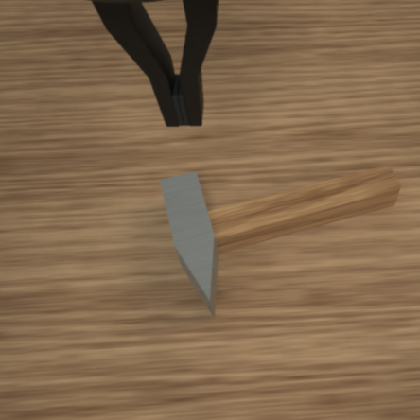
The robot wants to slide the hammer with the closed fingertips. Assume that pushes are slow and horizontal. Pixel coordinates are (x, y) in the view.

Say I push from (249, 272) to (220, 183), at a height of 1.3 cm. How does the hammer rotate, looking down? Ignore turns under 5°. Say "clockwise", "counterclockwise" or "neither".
counterclockwise
